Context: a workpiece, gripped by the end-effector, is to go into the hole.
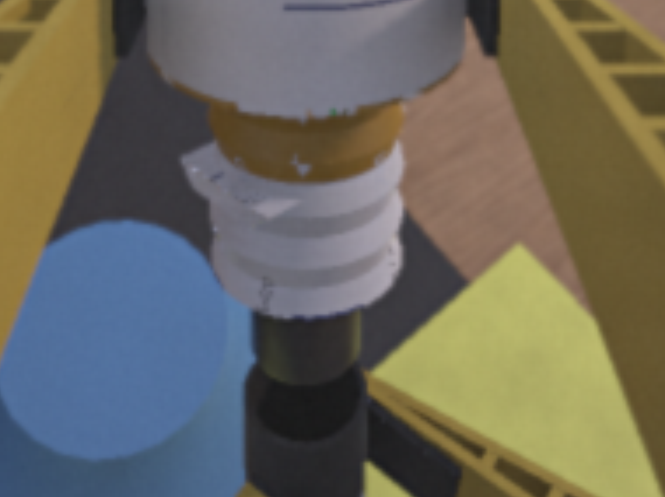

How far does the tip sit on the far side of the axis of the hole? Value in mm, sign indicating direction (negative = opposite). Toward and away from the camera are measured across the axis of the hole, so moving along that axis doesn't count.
-0.1
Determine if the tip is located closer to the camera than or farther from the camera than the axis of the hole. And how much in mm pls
0.1 mm closer
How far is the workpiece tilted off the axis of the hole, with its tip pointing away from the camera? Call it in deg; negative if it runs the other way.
-7
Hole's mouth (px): (305, 390)
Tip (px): (305, 344)
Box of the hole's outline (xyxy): [250, 344, 359, 441]
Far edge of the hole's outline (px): (305, 344)
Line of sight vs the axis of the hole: 41°
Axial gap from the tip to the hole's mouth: 10.3 mm
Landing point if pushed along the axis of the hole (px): (305, 390)
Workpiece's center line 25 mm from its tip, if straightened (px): (306, 223)
